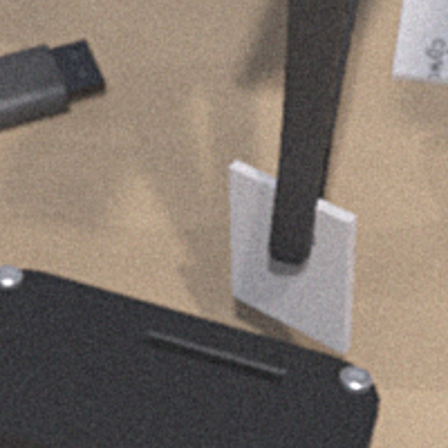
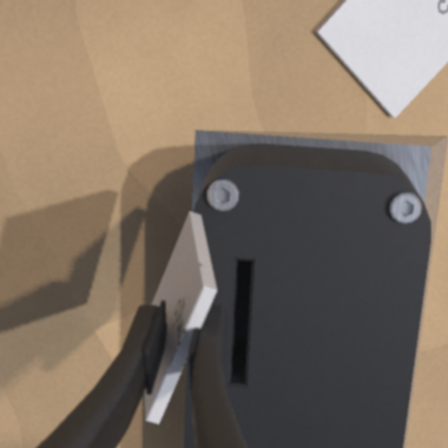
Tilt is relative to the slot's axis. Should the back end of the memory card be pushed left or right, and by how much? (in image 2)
Left, 10°
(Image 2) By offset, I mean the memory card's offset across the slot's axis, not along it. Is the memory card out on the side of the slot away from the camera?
No
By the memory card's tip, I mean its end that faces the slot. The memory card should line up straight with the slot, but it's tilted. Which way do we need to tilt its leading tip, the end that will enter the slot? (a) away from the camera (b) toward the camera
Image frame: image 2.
a
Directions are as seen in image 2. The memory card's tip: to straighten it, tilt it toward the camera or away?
Away, by 3°.
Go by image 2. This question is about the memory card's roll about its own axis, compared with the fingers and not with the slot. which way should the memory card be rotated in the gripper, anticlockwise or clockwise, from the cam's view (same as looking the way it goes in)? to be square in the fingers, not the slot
anticlockwise
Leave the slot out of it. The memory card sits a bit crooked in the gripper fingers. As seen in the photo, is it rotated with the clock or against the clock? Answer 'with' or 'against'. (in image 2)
with
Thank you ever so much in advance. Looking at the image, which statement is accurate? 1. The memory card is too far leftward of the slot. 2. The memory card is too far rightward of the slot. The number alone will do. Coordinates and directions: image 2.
1
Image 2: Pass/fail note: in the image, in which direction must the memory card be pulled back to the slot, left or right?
Right
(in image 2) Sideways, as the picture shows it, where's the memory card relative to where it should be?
Too far left
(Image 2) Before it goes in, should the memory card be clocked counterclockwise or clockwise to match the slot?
counterclockwise
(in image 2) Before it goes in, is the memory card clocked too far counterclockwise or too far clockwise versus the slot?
clockwise
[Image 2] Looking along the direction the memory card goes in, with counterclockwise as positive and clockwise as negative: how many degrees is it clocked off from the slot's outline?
-19°
